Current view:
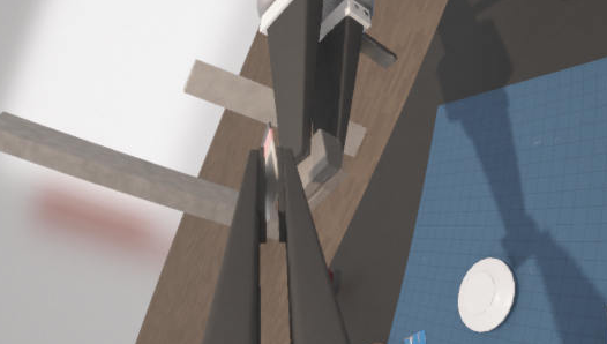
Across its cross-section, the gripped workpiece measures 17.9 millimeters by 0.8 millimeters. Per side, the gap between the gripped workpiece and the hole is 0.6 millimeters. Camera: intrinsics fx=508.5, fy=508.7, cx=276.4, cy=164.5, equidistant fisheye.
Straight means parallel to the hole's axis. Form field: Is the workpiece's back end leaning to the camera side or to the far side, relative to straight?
The back end leans 5° to the far side.
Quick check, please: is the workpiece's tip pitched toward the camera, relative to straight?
Yes
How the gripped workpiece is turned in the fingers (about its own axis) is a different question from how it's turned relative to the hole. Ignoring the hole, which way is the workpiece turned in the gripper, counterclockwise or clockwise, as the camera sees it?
It's turned clockwise in the gripper.
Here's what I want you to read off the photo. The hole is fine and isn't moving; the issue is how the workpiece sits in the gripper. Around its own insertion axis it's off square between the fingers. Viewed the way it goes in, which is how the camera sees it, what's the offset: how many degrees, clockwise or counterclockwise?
15 degrees clockwise
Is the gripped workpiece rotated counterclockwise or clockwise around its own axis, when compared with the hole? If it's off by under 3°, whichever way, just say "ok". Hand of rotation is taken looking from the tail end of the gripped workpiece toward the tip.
counterclockwise
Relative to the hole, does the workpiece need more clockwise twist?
Yes.
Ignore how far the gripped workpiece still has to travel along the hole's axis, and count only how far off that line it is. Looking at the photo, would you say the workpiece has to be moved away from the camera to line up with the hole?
Yes
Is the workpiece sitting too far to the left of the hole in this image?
Yes
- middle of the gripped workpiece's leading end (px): (264, 139)
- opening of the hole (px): (316, 191)
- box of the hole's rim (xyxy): [301, 176, 332, 205]
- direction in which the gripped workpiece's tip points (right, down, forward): [-0.12, -0.70, 0.71]
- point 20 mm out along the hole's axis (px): (322, 225)
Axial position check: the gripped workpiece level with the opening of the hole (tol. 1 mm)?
yes
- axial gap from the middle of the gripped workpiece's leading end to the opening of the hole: 1 mm
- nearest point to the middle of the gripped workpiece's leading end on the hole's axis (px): (317, 192)
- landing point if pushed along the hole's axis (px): (264, 138)
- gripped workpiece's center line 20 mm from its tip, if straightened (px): (266, 173)
